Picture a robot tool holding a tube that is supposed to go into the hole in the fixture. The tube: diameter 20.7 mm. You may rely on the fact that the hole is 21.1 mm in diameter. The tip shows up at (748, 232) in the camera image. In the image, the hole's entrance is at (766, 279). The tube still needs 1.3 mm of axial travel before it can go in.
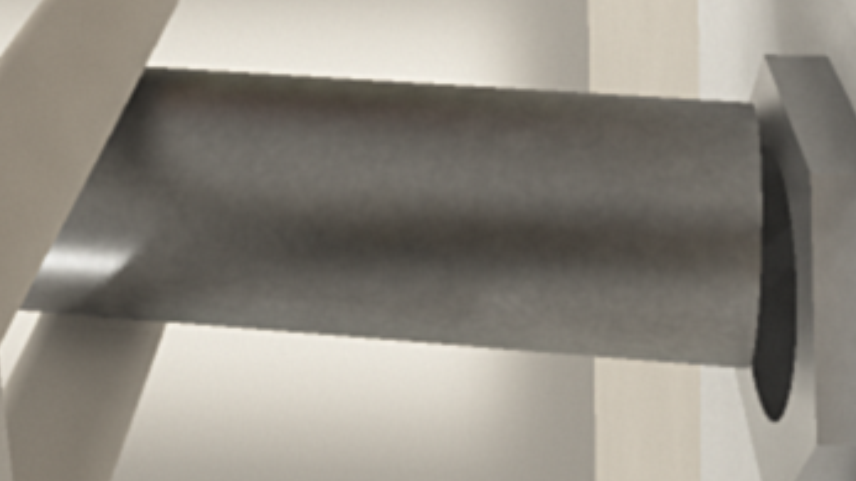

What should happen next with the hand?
Swing the tube's back end 2.7° toward the bottom of the picture and 5.8° to the near side, pivoting on its tip. Shift the tube 4 mm toward the bottom of the picture. Then push it straight in.

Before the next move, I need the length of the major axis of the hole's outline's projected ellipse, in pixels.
277

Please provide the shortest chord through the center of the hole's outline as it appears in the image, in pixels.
54

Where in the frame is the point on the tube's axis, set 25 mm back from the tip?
(443, 210)

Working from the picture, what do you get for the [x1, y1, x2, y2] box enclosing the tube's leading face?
[737, 103, 761, 368]

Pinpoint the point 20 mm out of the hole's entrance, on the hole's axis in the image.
(517, 273)

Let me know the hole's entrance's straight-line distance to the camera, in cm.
11.4 cm
